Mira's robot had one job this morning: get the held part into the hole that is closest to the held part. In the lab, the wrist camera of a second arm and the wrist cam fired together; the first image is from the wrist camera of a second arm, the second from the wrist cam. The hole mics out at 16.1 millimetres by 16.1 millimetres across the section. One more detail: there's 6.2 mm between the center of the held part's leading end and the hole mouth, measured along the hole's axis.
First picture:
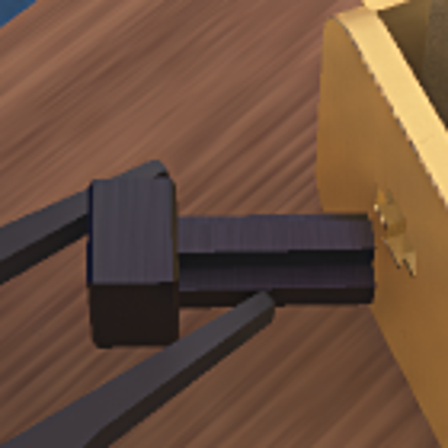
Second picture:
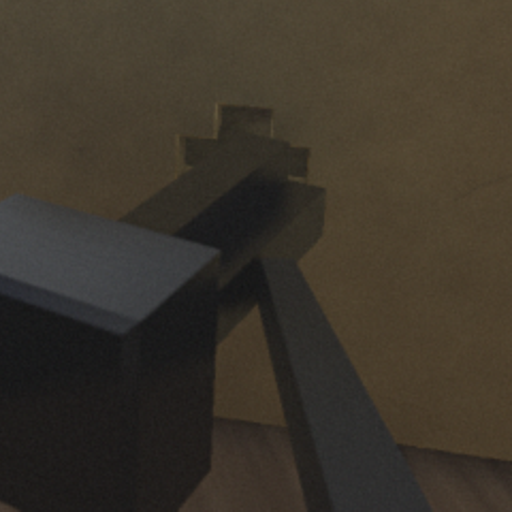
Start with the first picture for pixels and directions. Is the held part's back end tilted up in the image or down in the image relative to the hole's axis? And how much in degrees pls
up, 18°

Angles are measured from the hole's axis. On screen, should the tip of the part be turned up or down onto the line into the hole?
up

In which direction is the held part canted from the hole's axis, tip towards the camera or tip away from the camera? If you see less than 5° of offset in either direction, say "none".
towards

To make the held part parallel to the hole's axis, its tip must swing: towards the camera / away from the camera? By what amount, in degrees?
away, 8°

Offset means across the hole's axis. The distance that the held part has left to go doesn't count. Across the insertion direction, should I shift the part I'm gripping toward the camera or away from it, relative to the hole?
I should shift it away from the camera.

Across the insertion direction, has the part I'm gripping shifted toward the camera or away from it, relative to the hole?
It has shifted toward the camera.

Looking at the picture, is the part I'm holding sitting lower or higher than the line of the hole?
lower
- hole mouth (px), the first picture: [394, 230]
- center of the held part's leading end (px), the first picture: [370, 258]
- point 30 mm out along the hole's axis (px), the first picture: [237, 284]
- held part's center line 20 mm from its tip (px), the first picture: [256, 260]
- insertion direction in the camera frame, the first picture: [0.94, -0.30, 0.19]
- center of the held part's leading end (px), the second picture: [263, 197]
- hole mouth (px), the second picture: [241, 167]
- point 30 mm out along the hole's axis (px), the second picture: [212, 290]
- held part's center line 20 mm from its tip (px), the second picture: [185, 263]
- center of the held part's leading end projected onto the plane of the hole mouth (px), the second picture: [267, 175]
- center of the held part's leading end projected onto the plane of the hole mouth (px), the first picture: [402, 247]

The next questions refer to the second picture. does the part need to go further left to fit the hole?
yes
